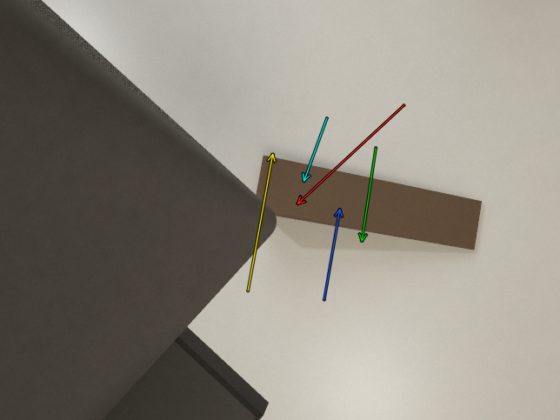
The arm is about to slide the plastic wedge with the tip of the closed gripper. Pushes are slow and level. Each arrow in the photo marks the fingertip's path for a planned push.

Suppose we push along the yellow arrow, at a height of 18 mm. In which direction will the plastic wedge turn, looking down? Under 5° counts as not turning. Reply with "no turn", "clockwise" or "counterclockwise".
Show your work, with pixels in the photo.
The push goes from [247, 291] to [272, 154].
In the photo, it goes mostly up.
The center of mass is at [342, 200].
The push's line passes left of the center of mass.
Pushing up, left of the center of mass, turns it clockwise.
Answer: clockwise
